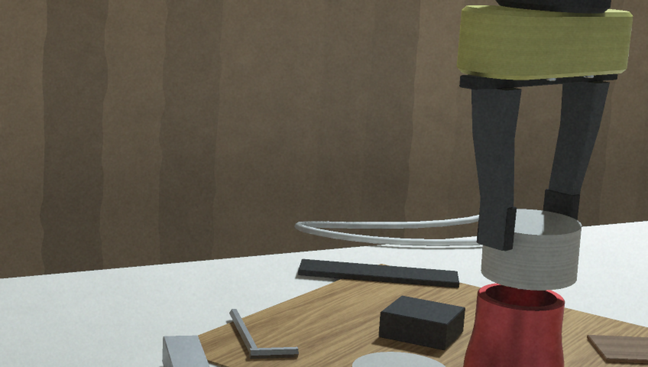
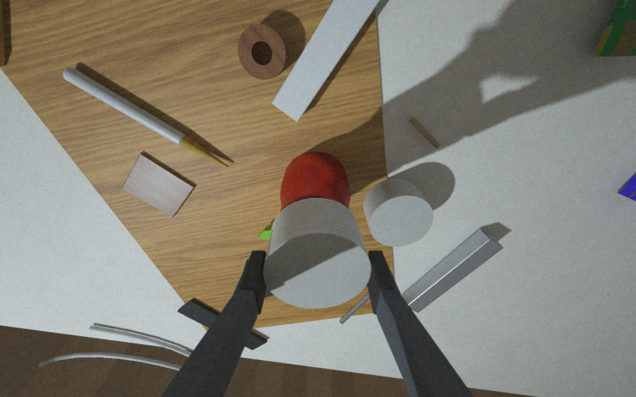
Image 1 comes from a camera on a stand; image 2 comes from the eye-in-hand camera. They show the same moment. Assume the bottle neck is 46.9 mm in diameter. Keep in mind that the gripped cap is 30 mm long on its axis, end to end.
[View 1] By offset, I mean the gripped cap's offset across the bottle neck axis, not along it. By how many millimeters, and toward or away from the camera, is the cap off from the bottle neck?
2.4 mm toward the camera.
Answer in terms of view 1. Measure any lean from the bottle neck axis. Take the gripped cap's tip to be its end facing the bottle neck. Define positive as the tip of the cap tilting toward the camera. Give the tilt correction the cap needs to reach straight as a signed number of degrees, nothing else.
2
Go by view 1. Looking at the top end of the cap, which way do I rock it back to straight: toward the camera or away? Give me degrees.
Away from the camera, 2°
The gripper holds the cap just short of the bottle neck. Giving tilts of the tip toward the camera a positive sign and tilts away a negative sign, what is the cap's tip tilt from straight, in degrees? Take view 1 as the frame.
-2°
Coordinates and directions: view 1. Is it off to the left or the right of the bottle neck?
right
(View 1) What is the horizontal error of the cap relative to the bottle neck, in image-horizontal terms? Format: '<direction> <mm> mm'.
right 2.8 mm
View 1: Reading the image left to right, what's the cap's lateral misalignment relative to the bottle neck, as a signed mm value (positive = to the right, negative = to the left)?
+2.8 mm
